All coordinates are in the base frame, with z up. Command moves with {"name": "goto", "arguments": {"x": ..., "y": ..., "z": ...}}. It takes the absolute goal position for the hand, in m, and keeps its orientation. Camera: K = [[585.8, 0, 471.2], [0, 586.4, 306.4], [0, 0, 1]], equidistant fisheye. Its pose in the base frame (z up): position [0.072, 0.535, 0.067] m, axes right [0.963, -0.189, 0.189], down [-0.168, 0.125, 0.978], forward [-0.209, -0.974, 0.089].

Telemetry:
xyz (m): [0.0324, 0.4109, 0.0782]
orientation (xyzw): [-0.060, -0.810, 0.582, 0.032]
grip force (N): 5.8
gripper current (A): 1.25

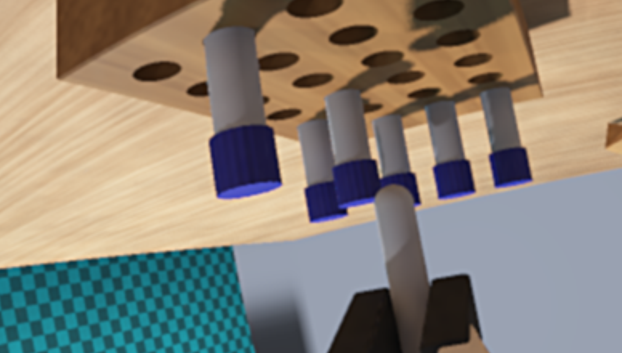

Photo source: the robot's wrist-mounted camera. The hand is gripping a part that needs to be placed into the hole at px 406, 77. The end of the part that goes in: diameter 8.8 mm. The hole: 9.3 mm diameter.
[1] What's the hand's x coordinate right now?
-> 0.0324 m
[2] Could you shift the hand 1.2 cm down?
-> {"name": "goto", "arguments": {"x": 0.0324, "y": 0.4109, "z": 0.0662}}
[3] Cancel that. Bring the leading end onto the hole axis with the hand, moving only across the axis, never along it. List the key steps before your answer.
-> Now at [0.0324, 0.4109, 0.0782]
Move by [0.0060, -0.0079, 0.0000]
x: 0.0324 + 0.0060 = 0.0384
y: 0.4109 - 0.0079 = 0.4030
z: 0.0782 + 0.0000 = 0.0782
Final answer: {"name": "goto", "arguments": {"x": 0.0384, "y": 0.4030, "z": 0.0782}}
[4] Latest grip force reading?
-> 5.8 N
